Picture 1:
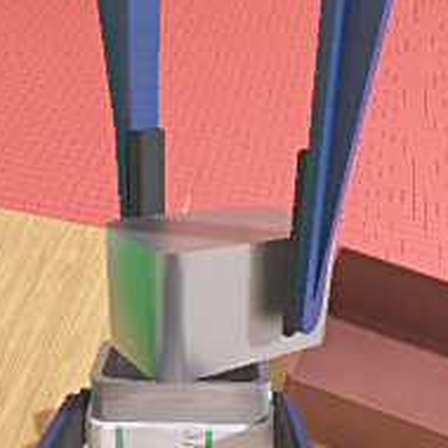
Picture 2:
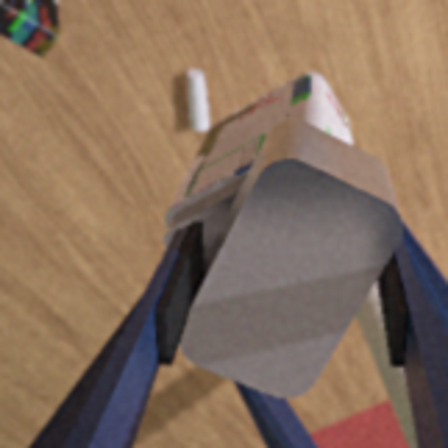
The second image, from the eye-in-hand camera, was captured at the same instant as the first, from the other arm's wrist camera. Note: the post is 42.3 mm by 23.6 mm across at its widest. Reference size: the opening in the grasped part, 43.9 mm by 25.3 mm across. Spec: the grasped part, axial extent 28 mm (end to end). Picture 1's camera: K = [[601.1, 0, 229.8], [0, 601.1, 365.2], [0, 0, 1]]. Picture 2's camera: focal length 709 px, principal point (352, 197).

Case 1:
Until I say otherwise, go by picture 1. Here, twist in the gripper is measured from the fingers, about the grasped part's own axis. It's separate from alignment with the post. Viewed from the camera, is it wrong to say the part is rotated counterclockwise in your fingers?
Yes
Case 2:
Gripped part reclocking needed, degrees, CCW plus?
+26°
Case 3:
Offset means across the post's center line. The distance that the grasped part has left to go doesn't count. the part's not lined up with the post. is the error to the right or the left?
to the right
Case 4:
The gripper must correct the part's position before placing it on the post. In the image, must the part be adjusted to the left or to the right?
To the left
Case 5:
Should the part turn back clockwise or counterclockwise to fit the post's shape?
clockwise
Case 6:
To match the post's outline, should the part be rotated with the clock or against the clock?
with
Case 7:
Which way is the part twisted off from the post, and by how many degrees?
Counterclockwise, 33°
